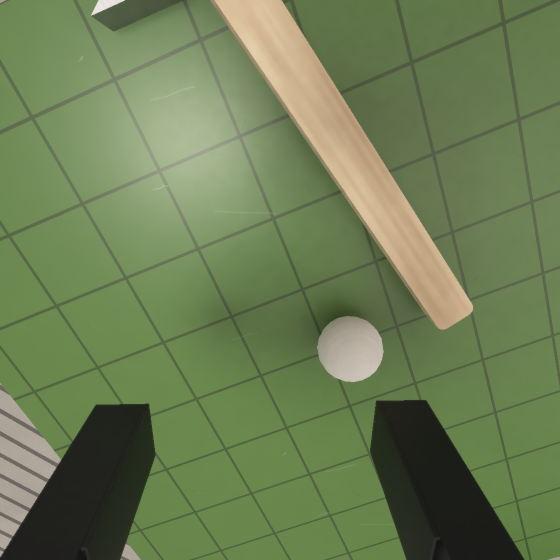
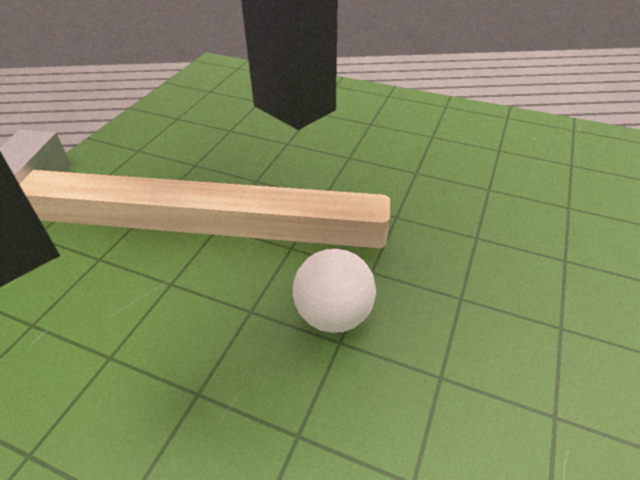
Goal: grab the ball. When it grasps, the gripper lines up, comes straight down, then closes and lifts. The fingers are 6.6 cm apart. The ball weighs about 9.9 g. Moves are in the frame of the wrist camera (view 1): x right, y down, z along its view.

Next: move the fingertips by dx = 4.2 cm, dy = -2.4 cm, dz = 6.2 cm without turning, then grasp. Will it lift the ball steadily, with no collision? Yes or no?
No

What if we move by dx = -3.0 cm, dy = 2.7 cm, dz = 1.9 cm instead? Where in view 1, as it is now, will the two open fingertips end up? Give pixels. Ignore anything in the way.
(83, 486) and (274, 481)

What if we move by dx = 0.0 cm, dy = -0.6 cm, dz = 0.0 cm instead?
(152, 409) and (372, 406)

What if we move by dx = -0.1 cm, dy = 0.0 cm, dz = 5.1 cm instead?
(188, 383) and (341, 381)

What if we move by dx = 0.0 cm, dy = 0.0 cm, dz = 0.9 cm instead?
(163, 418) and (367, 415)

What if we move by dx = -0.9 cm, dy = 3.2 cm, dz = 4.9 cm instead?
(170, 460) and (325, 457)

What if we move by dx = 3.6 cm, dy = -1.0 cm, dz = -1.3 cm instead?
(271, 412) and (516, 409)

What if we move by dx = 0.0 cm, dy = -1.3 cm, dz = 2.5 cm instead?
(175, 367) and (356, 365)

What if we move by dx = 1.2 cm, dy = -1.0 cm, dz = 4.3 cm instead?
(217, 365) and (377, 364)
